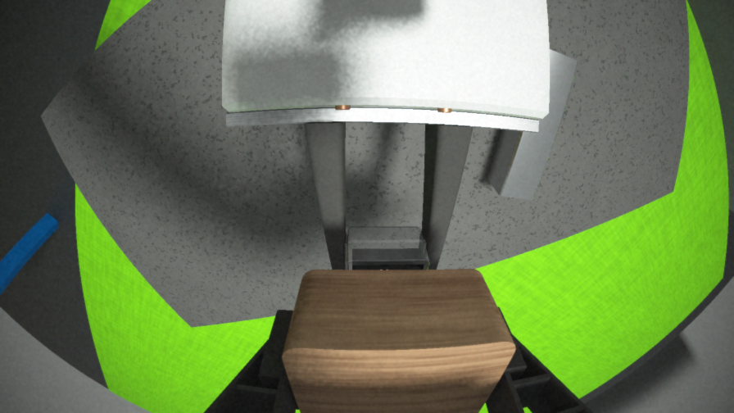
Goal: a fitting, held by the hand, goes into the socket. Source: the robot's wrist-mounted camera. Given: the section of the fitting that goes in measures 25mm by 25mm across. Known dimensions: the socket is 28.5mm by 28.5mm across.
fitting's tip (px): (386, 289)
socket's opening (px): (386, 288)
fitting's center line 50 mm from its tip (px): (395, 396)
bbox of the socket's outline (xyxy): [352, 264, 424, 309]
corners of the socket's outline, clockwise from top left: (352, 264), (424, 264), (415, 308), (353, 309)
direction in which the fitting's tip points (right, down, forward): [0.00, -0.43, 0.90]
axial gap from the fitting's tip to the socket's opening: 0.0018 m
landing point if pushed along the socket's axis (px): (386, 286)
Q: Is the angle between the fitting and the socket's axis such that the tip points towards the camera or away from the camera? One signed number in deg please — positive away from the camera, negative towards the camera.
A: +7
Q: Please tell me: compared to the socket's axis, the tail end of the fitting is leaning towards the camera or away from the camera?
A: towards
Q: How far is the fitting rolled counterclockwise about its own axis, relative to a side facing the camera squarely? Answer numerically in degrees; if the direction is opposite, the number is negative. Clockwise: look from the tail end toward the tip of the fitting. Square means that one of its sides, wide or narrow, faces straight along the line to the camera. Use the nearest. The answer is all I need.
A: -7
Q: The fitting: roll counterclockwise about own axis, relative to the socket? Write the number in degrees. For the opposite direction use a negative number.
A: 0
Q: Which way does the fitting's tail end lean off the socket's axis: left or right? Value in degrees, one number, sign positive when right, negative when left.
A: 0
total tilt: 7°
